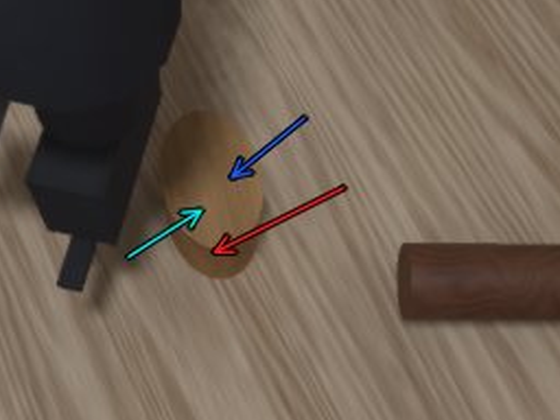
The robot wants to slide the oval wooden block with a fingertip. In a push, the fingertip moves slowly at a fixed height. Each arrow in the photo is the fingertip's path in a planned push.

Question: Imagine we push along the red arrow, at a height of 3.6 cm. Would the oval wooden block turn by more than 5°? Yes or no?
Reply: Yes
